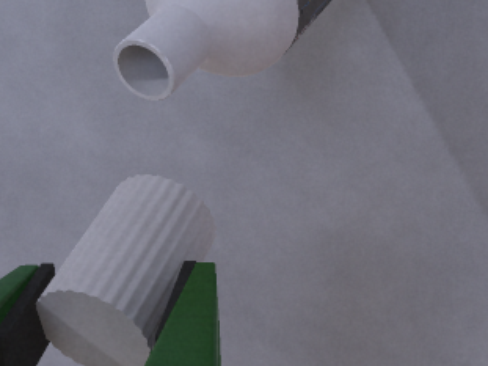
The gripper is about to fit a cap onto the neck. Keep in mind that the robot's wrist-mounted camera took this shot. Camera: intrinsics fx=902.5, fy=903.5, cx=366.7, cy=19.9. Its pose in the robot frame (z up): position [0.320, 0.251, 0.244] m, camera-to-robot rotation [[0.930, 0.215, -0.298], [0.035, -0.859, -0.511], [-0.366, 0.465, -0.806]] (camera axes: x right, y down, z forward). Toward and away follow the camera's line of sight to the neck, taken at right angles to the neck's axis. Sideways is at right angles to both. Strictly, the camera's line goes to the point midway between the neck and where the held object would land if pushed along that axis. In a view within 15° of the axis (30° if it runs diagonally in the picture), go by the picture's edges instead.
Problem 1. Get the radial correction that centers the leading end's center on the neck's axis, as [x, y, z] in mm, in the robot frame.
[-20.2, 10.2, 0.0]
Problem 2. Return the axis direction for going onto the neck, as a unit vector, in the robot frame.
[0.00, 0.00, -1.00]
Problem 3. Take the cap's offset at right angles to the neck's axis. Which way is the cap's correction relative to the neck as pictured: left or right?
Left
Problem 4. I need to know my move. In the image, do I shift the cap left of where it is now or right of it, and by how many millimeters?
Left of it, 22 mm
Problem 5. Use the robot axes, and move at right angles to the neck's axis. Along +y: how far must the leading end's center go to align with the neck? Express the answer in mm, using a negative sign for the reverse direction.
10
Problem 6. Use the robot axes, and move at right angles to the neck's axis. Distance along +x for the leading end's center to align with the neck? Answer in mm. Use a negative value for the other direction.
-20
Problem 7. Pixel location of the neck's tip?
[143, 70]
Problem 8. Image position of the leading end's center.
[164, 216]
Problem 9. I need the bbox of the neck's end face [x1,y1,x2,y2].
[112, 39, 174, 101]
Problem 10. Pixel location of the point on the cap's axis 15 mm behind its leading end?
[125, 280]
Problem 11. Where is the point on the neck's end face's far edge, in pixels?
[127, 89]
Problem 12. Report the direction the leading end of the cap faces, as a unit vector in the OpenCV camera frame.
[0.26, -0.54, 0.80]
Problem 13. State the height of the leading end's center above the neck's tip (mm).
25 mm
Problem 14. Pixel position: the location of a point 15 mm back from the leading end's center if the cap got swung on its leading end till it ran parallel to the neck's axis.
[115, 273]
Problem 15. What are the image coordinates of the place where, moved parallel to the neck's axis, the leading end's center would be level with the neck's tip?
[233, 136]
